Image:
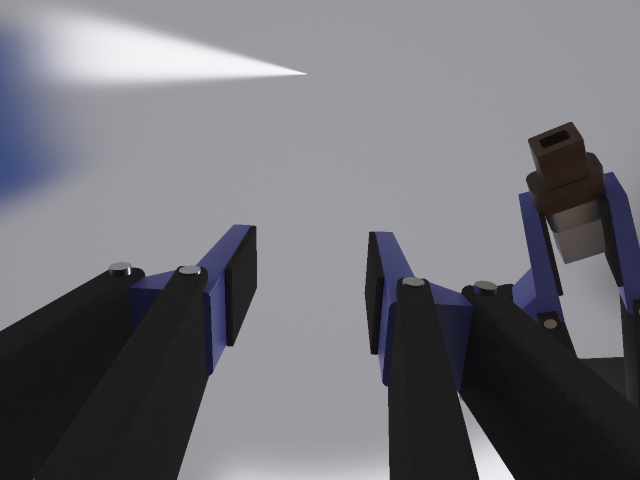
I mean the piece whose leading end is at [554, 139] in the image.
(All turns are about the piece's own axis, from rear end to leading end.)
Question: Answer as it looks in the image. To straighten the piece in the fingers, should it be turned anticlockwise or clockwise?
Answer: clockwise
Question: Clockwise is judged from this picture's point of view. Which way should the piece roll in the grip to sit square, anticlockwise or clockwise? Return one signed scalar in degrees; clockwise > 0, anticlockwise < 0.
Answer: 8
